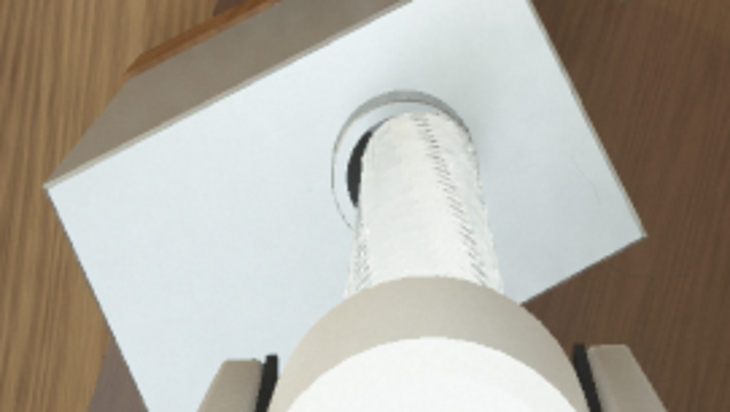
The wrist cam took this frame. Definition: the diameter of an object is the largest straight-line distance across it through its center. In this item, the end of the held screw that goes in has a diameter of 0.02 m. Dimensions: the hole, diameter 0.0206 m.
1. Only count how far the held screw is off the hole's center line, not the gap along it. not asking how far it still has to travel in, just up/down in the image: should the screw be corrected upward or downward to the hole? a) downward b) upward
a
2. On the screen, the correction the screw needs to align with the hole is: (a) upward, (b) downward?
(b) downward
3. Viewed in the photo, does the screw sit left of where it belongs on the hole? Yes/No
No
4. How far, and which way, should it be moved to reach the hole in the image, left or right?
2.2 mm left
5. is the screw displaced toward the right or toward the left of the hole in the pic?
toward the right
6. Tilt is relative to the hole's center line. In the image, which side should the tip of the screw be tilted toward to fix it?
Left
